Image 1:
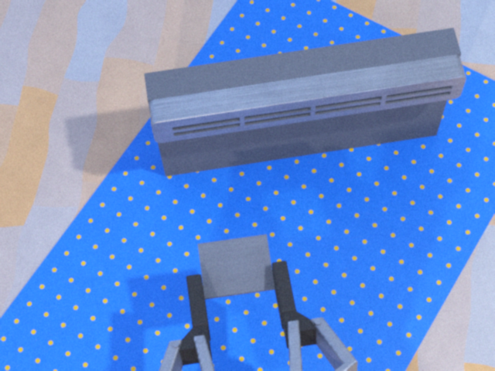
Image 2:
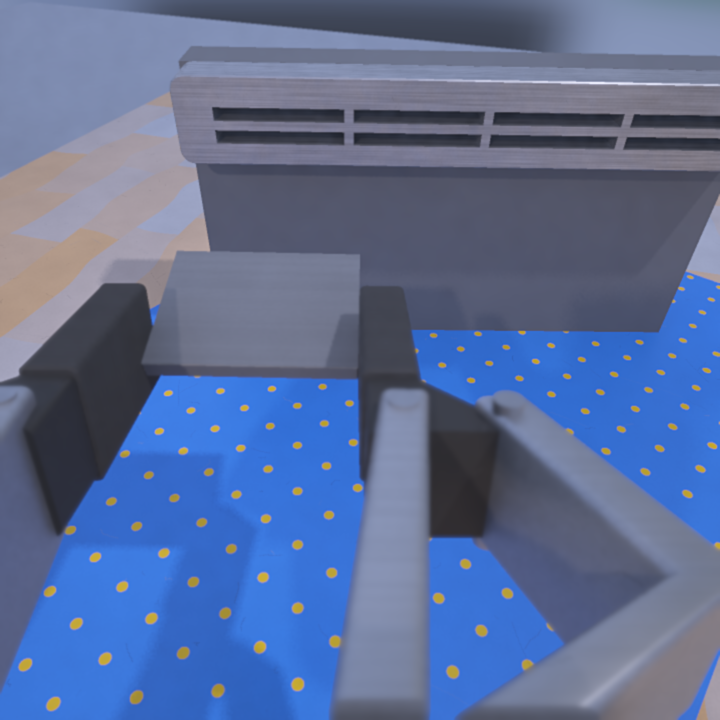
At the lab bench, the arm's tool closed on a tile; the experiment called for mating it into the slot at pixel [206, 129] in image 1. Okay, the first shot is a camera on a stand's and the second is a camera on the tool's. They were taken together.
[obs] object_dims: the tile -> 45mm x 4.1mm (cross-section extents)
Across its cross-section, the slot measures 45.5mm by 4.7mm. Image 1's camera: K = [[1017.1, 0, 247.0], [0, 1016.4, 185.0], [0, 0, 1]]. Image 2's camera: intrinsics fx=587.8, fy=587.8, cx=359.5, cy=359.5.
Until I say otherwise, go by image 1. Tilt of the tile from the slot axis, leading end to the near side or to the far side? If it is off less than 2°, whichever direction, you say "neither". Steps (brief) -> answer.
If it were straight, the tile would be seen about 68° from end-on
It's seen about 78° from end-on
Its rear end leans 78 - 68 = 10° to the far side, so its leading end points to the near side
Answer: Near side
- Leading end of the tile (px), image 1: (232, 239)
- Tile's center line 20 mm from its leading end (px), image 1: (236, 269)
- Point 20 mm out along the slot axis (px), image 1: (211, 155)
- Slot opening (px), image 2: (280, 137)
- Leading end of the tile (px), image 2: (269, 258)
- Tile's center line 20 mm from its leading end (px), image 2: (259, 317)
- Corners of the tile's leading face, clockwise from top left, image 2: (177, 250), (360, 254), (359, 266), (180, 262)
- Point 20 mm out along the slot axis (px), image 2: (274, 160)
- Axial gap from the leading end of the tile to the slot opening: 82.2 mm
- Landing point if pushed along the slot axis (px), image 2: (294, 138)
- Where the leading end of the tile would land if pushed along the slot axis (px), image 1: (214, 128)
